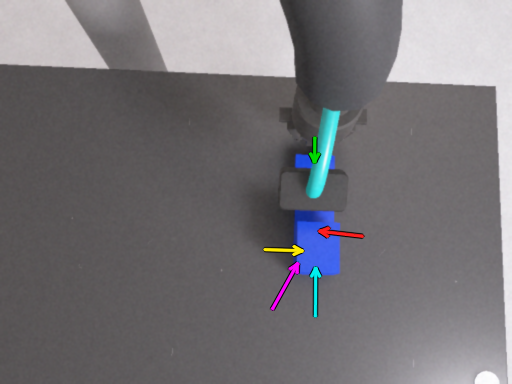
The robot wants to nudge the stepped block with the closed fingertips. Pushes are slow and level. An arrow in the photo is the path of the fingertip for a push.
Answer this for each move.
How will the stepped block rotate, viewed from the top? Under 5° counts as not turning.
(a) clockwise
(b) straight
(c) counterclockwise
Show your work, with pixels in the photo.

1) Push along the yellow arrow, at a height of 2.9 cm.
Center of mass: (315, 232)
Path: (264, 249) to (301, 250)
Looking along the push, its line passes 2.1 cm right of the center of mass.
Pushing on the right turns it counterclockwise.
Answer: c
